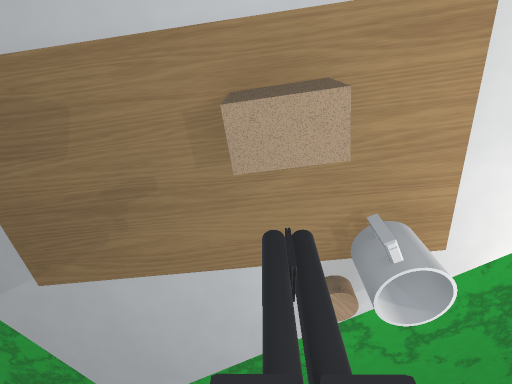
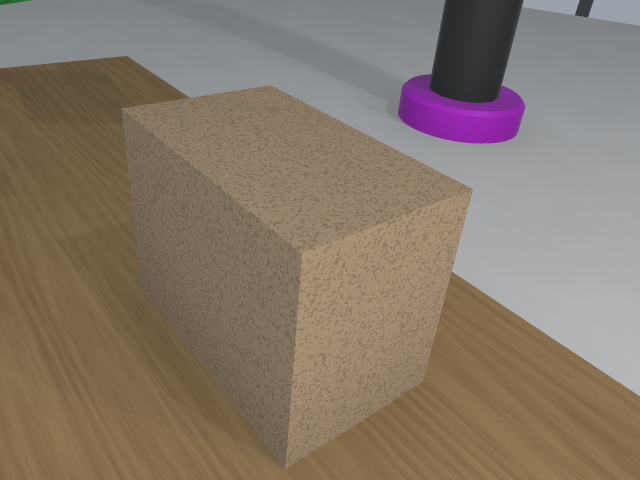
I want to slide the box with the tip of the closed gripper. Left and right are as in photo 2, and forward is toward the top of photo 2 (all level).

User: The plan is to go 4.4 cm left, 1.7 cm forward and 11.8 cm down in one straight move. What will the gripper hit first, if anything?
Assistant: Nothing
